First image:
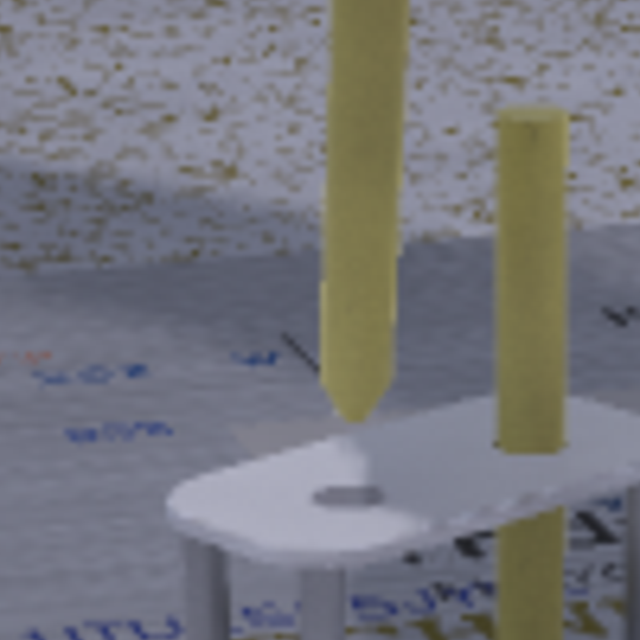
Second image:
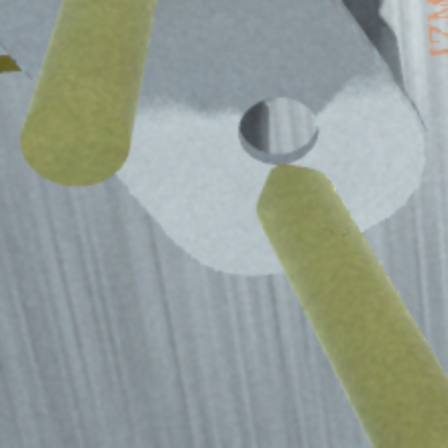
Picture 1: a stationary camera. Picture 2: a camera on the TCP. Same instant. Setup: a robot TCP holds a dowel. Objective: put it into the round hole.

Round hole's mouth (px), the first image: (349, 497)
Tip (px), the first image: (354, 414)
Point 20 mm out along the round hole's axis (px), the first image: (346, 305)
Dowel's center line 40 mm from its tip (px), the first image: (368, 57)
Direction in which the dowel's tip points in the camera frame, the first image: [-0.06, 0.69, 0.73]
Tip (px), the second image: (281, 176)
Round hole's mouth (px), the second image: (278, 131)
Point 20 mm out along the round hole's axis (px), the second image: (277, 252)
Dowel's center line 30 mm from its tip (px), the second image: (393, 379)
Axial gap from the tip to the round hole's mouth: 8.8 mm
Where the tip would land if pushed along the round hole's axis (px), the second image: (281, 127)
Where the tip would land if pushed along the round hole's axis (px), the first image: (355, 497)
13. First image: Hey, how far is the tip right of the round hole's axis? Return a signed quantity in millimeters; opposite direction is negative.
0.6
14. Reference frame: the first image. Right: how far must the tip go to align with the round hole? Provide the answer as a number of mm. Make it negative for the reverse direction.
-0.6
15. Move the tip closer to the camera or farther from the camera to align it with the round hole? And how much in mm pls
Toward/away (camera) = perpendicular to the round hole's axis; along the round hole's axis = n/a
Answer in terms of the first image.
Farther, 0.2 mm
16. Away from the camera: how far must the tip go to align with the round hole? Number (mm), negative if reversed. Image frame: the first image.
0.2
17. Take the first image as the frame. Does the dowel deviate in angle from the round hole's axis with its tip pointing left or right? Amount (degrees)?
Left, 3 degrees
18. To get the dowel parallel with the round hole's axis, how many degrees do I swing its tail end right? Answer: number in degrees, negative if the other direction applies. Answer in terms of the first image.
-3
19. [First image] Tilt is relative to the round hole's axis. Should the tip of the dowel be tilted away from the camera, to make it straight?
No
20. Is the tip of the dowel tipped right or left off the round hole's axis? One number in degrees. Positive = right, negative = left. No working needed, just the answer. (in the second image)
-17
